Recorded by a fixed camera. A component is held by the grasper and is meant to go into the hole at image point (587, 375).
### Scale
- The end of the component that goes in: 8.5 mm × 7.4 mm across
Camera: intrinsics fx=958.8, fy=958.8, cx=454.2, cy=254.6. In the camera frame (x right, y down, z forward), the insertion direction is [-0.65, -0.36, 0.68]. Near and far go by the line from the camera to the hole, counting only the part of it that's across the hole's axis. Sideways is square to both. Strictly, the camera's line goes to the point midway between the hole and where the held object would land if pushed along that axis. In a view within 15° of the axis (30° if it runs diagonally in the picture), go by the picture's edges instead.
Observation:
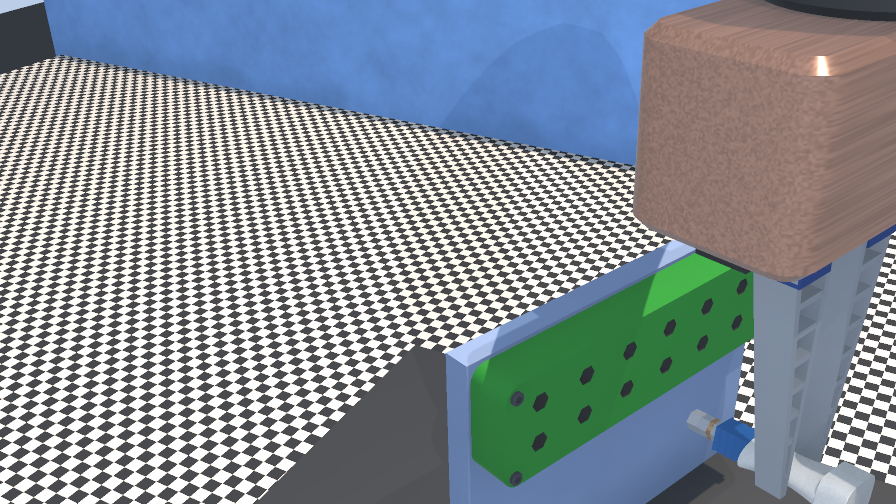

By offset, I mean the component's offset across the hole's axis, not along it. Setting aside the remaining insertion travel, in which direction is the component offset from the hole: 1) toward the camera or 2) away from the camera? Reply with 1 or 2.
2
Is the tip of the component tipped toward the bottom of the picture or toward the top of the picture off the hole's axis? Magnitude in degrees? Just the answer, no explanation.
3.0 degrees down
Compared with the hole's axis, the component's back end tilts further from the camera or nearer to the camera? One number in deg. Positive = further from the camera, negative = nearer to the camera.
+1.1
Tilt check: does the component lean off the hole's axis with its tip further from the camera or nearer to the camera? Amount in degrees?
1.1 degrees nearer
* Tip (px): (692, 418)
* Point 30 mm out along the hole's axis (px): (642, 408)
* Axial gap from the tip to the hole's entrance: 47.1 mm
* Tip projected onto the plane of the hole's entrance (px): (602, 366)
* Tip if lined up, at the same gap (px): (676, 428)
